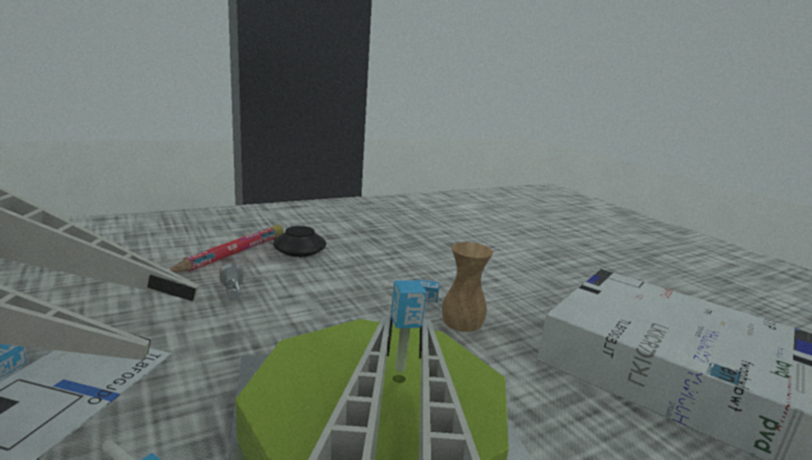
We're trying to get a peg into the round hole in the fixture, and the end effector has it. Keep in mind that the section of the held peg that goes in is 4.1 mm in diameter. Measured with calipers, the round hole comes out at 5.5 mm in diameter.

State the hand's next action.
It's lined up and straight, so push it straight in.
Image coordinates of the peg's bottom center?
(399, 371)
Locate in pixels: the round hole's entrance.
(399, 378)
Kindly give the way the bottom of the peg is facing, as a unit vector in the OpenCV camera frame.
[-0.11, 0.95, 0.30]
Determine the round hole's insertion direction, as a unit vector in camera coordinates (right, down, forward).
[-0.08, 0.94, 0.33]
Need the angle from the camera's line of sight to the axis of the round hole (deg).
54 deg
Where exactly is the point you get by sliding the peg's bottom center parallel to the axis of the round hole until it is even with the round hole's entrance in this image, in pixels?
(399, 379)
